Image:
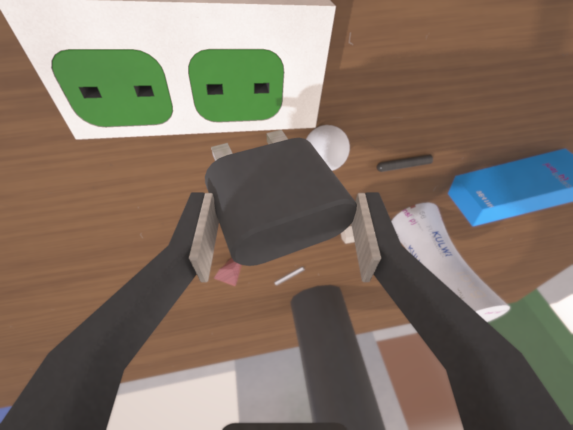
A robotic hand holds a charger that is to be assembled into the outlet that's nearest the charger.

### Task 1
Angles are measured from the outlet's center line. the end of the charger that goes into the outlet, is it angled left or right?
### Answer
left

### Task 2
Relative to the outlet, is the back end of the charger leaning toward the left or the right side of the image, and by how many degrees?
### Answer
Toward the right side, 12.4 degrees

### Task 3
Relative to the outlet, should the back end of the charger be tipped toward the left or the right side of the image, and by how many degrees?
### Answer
Toward the left side, 12.4 degrees

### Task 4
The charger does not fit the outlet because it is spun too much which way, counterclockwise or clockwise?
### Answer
counterclockwise

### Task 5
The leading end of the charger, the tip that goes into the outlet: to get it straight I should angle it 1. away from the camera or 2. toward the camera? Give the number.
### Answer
1

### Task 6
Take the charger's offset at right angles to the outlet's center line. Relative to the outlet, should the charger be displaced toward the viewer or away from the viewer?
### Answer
Toward the viewer

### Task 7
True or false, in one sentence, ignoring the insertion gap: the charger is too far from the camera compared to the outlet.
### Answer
True, it is too far from the camera.
